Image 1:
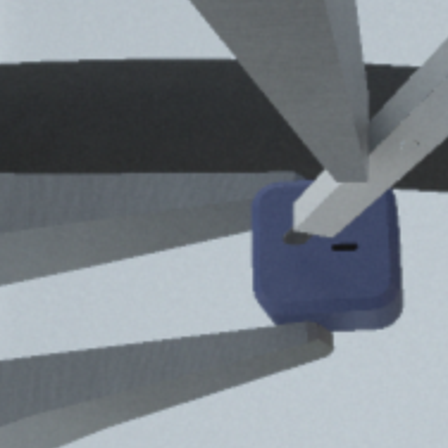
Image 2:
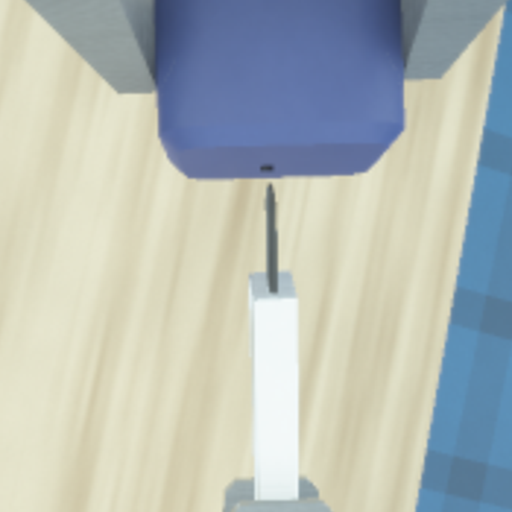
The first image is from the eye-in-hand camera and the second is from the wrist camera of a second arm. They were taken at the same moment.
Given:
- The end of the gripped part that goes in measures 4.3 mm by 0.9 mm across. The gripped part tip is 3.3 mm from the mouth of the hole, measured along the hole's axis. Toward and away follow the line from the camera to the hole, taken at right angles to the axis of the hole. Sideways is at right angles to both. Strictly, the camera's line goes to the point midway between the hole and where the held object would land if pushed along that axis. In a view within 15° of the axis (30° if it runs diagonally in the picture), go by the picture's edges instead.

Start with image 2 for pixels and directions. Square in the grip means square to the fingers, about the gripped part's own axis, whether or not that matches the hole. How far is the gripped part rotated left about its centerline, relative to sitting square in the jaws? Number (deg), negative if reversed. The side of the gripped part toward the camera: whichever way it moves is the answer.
-0.9
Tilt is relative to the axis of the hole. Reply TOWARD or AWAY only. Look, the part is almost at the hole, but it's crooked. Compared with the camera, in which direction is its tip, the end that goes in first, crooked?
TOWARD
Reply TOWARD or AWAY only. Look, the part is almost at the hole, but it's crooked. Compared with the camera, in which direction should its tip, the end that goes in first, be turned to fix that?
AWAY
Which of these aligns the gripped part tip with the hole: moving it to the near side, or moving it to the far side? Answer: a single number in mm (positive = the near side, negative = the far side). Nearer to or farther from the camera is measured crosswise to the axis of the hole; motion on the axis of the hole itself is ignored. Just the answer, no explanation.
-9.3
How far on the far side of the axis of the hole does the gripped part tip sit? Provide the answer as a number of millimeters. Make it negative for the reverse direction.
-9.3
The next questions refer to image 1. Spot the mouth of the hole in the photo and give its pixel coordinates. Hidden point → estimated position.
(344, 247)
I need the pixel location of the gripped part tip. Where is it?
(290, 243)
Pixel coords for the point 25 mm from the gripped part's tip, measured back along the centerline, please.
(345, 189)
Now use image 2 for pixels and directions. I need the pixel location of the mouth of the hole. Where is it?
(266, 168)
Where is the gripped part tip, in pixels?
(270, 186)
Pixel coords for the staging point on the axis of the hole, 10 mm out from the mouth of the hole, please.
(269, 255)
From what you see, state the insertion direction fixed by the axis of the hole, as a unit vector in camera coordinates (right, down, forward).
[-0.03, -1.00, -0.02]
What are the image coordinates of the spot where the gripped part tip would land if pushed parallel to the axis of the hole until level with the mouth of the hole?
(269, 155)
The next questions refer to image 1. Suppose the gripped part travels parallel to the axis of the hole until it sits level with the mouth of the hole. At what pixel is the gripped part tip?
(293, 249)
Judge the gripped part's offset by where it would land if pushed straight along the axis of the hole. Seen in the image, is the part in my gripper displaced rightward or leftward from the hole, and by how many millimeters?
Leftward, 8.7 mm
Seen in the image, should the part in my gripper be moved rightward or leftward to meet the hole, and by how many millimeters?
Rightward, 8.7 mm
